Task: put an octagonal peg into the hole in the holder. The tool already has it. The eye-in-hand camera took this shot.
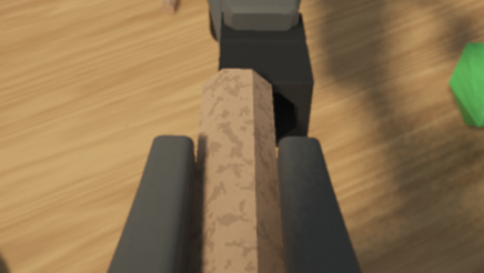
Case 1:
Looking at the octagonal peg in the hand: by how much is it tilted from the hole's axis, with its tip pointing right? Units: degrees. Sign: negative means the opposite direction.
0

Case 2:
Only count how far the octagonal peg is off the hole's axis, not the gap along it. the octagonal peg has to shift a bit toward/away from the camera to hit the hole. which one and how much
away, 8 mm

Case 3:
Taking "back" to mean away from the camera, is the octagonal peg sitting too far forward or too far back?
too far forward

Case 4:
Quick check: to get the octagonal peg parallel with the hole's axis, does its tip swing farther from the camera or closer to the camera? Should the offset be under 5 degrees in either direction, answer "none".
none

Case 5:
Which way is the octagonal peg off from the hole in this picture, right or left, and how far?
Left, 5 mm

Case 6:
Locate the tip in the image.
[236, 94]

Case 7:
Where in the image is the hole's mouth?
[264, 117]

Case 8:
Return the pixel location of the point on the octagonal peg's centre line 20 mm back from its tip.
[235, 191]

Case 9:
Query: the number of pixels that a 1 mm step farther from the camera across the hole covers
3.7

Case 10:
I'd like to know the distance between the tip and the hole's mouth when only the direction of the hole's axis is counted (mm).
2

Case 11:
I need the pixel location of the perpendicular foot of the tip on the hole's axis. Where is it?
[264, 126]

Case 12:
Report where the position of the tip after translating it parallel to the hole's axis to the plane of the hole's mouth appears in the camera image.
[236, 85]

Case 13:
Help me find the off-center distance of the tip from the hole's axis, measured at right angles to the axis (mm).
10
